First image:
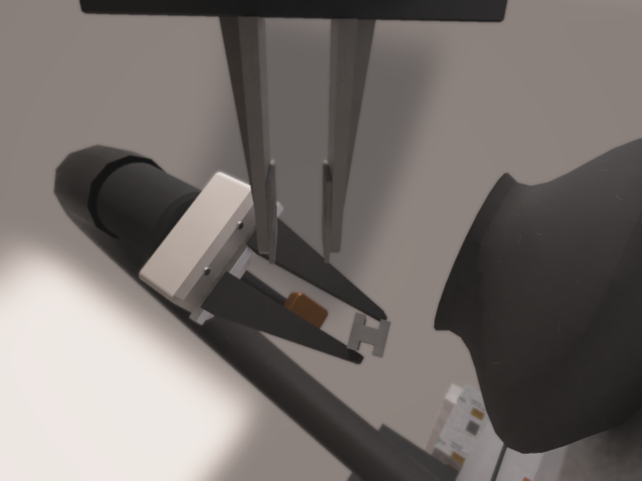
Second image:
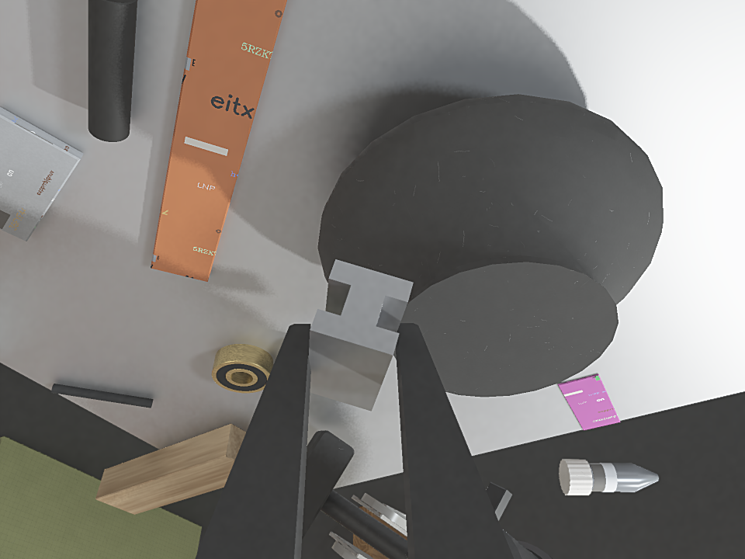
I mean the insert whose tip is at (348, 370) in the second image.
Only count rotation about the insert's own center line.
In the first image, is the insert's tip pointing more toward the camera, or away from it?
Toward
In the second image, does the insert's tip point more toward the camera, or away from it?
Away
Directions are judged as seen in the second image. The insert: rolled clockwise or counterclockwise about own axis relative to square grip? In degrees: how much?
Clockwise, 16.5°
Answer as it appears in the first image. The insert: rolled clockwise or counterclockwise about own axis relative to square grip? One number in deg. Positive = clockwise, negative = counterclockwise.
-16.5
